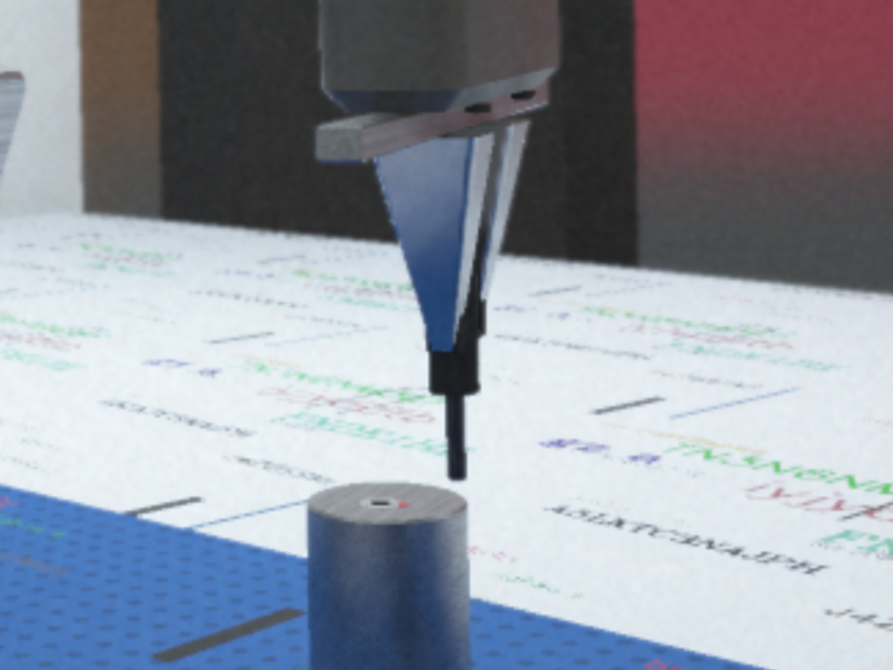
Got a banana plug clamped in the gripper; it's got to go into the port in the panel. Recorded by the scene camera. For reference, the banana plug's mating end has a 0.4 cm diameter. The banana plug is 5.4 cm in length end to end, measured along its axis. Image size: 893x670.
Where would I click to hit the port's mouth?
(380, 503)

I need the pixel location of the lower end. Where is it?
(457, 480)

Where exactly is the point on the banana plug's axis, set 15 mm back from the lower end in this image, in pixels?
(455, 406)

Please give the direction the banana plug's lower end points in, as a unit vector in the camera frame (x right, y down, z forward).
[0.03, 1.00, 0.06]

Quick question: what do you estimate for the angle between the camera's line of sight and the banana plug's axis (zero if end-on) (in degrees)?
74

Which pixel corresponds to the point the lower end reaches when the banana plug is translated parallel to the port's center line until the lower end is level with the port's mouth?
(457, 519)

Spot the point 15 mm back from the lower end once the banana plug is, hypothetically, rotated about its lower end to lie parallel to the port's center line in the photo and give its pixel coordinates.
(455, 405)

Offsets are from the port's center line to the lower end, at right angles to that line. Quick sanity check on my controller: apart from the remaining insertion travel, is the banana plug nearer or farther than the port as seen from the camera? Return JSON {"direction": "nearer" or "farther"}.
{"direction": "nearer"}

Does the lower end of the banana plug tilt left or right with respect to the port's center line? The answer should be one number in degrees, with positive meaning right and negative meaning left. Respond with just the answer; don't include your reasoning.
1

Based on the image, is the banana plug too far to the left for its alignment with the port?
No

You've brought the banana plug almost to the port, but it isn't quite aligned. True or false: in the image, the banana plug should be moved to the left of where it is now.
True
